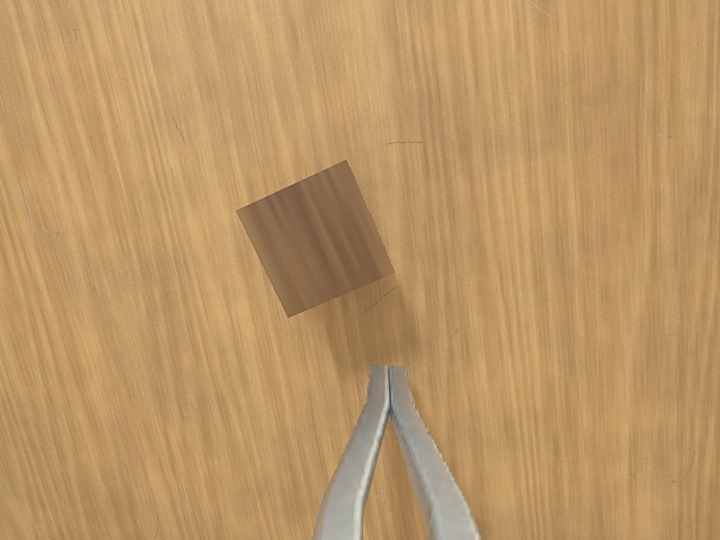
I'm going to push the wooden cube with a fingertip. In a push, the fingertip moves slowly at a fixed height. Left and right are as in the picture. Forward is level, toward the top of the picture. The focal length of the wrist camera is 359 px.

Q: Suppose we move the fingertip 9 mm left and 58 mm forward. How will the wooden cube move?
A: It slides, and turns counterclockwise by about 30° (seen from above).

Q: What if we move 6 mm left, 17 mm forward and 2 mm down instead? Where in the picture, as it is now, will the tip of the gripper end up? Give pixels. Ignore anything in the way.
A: (374, 333)
